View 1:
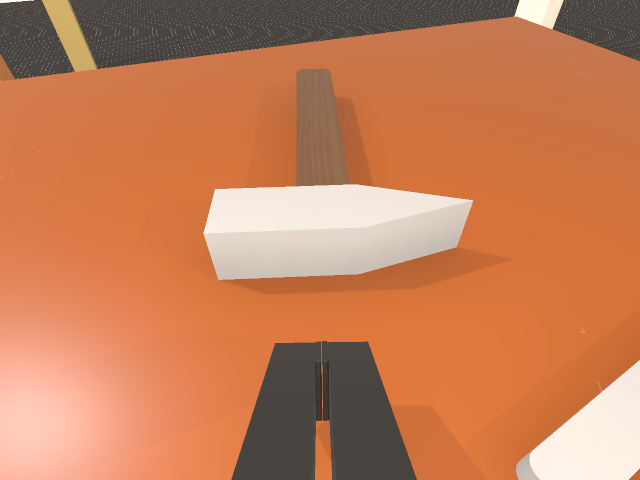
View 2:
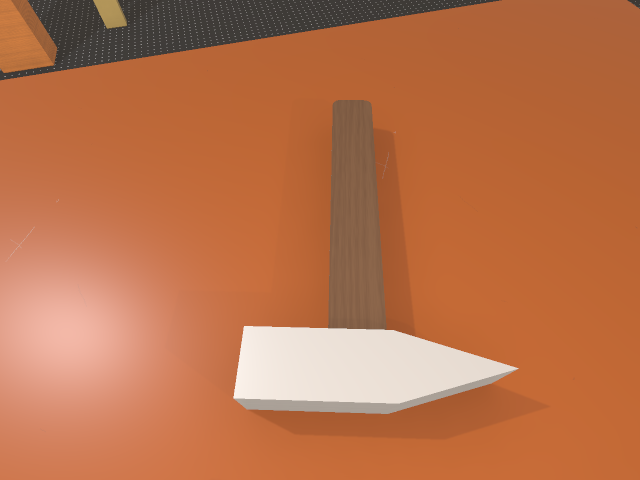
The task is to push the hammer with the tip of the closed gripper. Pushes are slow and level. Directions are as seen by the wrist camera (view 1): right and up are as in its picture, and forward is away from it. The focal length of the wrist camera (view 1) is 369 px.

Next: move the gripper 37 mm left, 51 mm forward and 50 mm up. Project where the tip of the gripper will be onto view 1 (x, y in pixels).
(242, 223)

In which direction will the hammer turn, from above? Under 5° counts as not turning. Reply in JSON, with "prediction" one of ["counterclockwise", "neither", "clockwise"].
{"prediction": "clockwise"}
